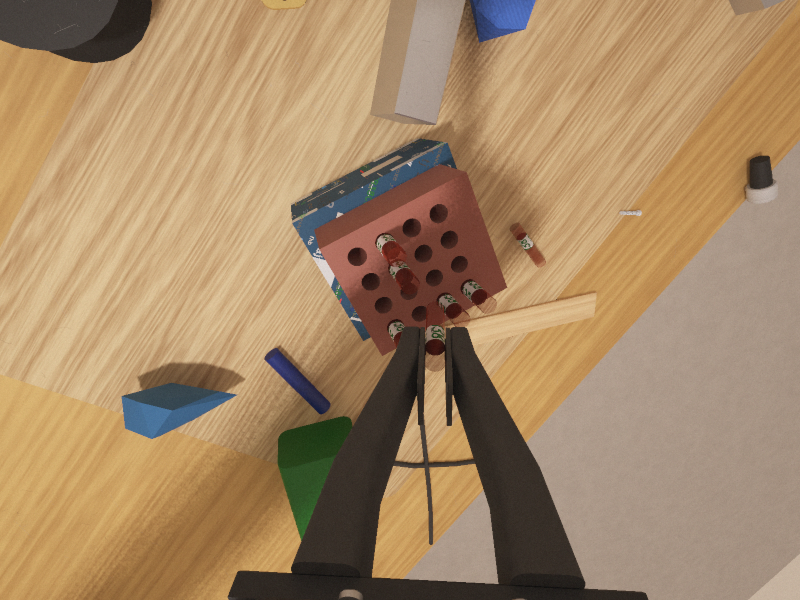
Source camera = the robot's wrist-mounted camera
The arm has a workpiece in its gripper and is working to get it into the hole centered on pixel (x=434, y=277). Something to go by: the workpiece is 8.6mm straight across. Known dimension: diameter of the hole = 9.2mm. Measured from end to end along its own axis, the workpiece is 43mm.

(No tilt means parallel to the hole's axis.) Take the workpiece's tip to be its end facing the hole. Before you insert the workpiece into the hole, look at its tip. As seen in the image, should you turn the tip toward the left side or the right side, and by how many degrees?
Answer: The left side, 19 degrees

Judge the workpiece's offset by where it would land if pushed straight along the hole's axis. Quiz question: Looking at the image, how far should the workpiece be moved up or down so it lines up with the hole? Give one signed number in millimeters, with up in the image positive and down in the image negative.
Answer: +11.5 mm

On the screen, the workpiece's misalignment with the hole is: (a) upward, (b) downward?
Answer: (b) downward

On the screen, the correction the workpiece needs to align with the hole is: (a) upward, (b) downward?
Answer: (a) upward

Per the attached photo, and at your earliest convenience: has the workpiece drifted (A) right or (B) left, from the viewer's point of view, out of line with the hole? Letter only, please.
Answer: B

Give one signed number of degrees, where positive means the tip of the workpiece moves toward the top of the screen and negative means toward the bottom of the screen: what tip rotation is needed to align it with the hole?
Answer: -6

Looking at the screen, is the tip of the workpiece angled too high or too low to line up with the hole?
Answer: Too high
